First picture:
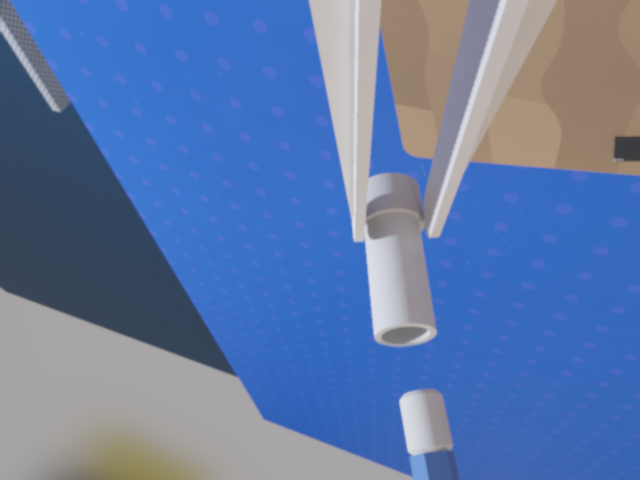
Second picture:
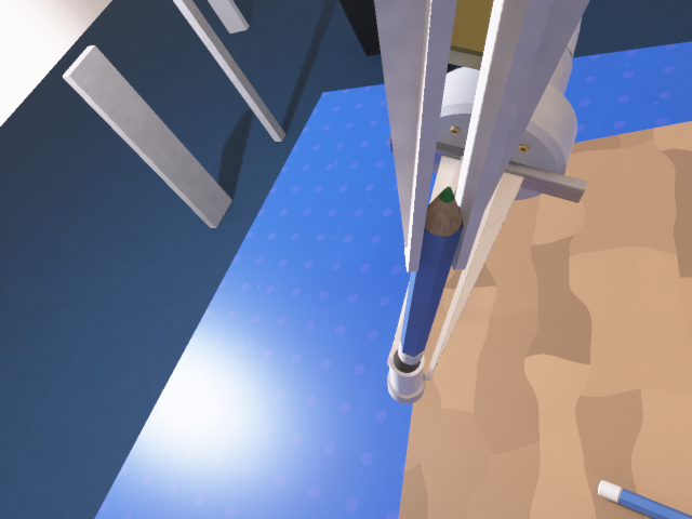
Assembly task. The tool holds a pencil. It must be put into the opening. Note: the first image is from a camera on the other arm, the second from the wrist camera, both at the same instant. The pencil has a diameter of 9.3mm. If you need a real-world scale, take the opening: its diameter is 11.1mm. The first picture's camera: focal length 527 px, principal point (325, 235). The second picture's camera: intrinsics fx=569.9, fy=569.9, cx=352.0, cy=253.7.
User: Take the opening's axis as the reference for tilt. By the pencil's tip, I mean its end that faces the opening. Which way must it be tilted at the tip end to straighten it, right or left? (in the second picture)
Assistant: right

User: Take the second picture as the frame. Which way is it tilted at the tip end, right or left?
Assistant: left

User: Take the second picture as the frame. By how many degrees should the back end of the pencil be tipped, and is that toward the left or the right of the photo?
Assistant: 3°, toward the left.

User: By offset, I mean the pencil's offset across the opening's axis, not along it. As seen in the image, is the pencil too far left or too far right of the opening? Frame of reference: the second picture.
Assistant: Too far right

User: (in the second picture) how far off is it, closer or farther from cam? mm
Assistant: closer, 1.6 mm

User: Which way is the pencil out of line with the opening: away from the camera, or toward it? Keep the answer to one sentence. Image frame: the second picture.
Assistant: It is out of line toward the camera.

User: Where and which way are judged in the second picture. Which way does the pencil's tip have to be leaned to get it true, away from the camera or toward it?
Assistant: Toward

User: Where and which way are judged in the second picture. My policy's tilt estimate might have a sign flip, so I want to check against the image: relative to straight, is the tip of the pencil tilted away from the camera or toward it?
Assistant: The tip is tilted away from the camera.
